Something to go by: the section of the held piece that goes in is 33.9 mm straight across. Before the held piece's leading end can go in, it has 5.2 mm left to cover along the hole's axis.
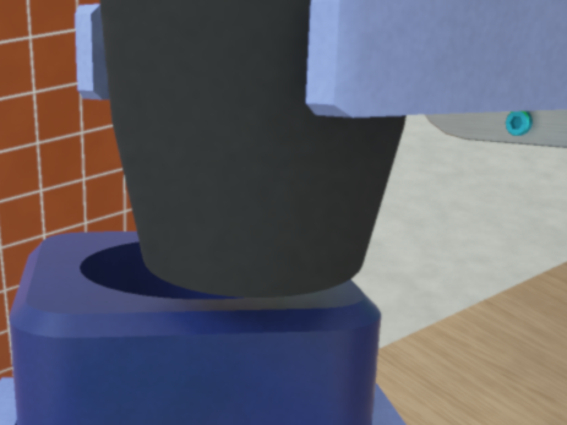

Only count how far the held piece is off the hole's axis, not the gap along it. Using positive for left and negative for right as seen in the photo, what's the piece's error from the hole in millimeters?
-6.9 mm
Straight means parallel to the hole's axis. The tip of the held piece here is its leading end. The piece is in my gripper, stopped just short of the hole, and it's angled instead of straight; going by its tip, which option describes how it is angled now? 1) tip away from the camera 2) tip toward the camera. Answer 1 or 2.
1
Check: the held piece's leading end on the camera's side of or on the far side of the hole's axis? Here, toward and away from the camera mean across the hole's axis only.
camera's side
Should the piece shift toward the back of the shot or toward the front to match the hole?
Toward the back
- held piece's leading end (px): [252, 255]
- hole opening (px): [200, 264]
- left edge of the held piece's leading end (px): [143, 254]
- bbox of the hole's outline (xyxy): [80, 237, 321, 299]
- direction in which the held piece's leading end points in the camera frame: [0.00, 0.89, 0.46]
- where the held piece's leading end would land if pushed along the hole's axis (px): [251, 295]
